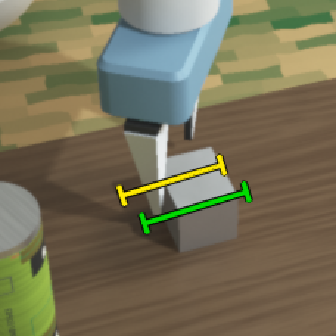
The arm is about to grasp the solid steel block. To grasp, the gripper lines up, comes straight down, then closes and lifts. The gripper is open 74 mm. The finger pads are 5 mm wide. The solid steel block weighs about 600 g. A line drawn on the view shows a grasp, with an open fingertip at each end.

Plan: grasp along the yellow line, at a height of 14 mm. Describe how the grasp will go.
A finger catches its edge, and pushes it aside.
